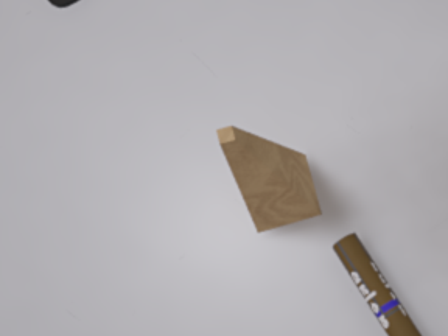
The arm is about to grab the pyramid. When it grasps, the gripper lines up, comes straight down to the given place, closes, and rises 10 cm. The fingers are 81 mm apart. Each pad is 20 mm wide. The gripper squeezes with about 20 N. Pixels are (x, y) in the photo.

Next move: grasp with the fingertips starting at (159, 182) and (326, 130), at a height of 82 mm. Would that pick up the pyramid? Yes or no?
Yes
